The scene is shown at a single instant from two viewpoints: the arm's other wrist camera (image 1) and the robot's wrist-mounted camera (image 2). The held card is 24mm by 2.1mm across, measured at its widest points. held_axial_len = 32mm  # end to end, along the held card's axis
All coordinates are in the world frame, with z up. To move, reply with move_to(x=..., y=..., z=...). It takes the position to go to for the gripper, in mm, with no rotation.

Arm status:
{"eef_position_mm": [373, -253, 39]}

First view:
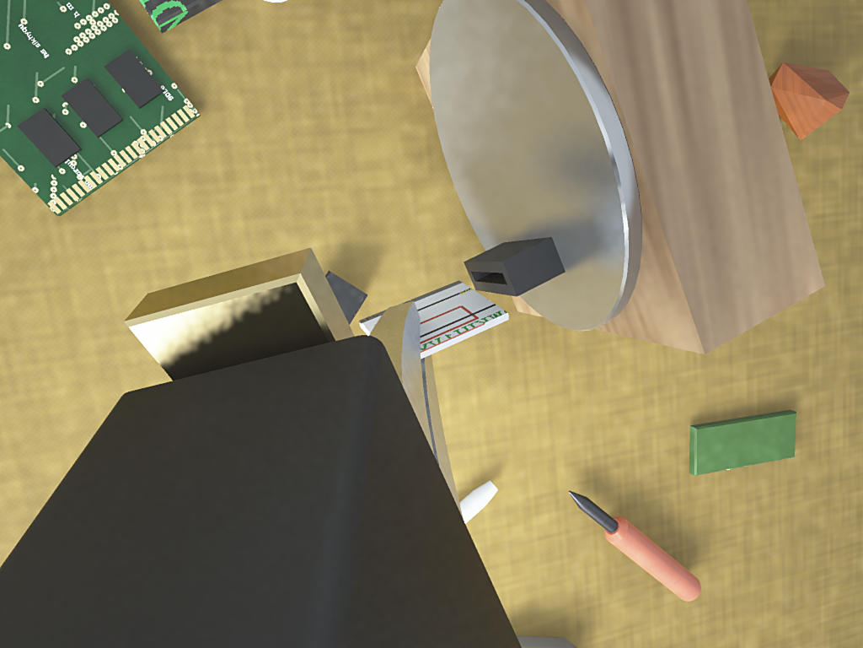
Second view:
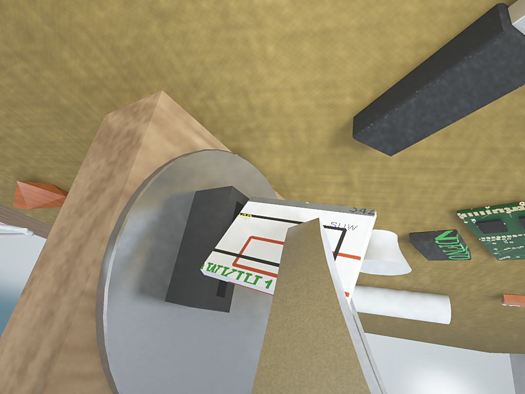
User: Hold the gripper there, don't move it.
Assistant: move_to(x=373, y=-253, z=39)
